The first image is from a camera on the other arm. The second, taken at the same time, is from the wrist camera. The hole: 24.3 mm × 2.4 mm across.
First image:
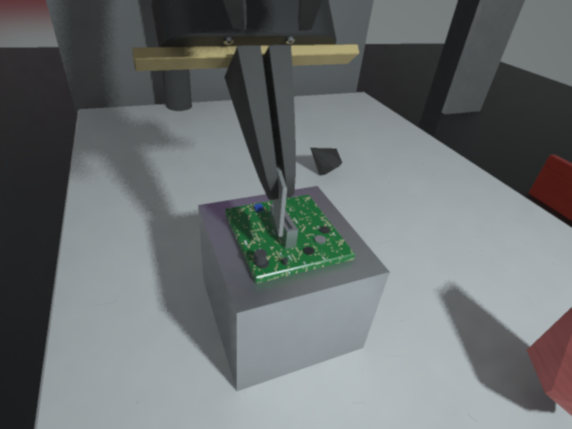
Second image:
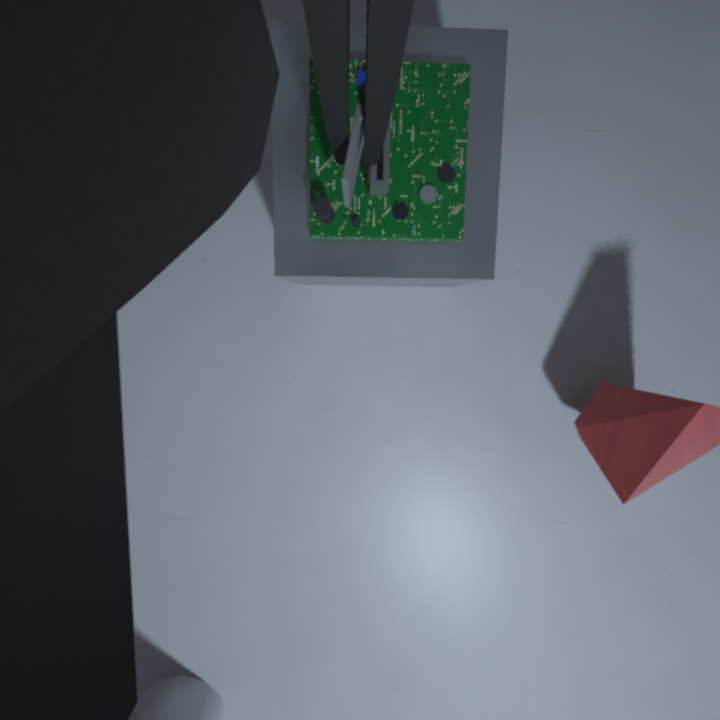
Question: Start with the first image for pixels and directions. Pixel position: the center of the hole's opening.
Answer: x=283, y=216
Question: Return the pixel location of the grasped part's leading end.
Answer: x=277, y=223
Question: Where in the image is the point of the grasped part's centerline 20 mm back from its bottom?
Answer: x=279, y=194
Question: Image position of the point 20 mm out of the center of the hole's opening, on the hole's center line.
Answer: x=286, y=189
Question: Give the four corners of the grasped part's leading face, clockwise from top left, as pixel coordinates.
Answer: x=272, y=211, x=275, y=210, x=282, y=236, x=278, y=236
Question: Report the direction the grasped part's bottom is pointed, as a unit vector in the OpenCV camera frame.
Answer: [-0.07, 0.80, 0.59]
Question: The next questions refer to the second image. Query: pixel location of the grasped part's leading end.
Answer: x=354, y=173
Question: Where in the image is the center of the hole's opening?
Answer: x=380, y=144
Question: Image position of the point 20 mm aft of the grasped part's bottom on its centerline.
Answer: x=354, y=152
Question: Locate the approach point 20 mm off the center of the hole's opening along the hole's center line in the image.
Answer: x=384, y=120
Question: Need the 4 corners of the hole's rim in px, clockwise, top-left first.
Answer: x=377, y=109, x=384, y=110, x=383, y=179, x=376, y=178
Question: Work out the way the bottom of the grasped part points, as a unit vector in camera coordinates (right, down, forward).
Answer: [-0.03, -0.13, 0.99]
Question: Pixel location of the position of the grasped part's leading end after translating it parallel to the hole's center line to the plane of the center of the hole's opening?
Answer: x=354, y=179
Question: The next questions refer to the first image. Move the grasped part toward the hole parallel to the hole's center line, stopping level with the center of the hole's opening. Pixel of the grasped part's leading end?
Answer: x=276, y=231
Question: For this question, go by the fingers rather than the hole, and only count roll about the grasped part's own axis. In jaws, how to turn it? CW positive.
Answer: -12°
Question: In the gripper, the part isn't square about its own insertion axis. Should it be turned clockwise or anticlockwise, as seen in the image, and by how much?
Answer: anticlockwise, 12°
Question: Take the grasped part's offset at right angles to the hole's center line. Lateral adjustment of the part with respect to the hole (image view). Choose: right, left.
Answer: Right
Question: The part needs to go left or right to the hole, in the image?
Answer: Right
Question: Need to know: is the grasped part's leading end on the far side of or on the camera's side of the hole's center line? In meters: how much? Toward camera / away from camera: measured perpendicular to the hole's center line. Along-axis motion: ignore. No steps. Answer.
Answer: 0.015 m to the camera's side
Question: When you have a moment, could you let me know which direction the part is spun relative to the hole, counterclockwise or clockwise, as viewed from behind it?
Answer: Clockwise
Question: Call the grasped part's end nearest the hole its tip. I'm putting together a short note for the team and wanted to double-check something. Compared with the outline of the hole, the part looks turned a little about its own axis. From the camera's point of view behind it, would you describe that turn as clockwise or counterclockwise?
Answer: Clockwise
